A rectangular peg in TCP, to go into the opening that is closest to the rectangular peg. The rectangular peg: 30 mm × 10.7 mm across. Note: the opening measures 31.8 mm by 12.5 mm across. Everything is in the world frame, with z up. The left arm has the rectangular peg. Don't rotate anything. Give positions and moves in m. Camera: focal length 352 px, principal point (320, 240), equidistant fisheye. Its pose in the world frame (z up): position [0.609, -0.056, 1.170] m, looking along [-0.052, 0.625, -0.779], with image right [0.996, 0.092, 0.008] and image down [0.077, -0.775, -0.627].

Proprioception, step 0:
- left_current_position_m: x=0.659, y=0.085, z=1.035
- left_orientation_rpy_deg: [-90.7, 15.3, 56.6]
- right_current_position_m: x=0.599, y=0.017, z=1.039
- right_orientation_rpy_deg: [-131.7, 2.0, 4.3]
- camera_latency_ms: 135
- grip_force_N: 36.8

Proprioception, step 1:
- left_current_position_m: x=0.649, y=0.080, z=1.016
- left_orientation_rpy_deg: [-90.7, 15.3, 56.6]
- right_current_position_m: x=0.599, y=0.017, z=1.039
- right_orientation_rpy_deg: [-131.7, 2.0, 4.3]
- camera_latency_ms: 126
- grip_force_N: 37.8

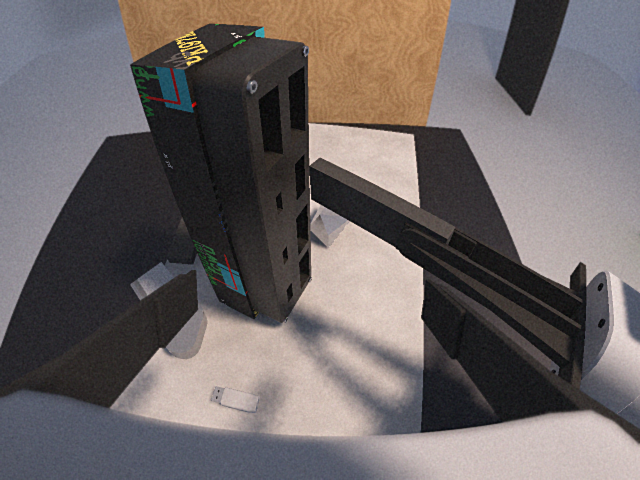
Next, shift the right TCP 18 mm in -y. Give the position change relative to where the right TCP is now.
x=0.000, y=-0.018, z=0.000
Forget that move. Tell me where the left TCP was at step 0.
x=0.659, y=0.085, z=1.035
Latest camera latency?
126 ms
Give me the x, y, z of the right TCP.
x=0.599, y=0.017, z=1.039
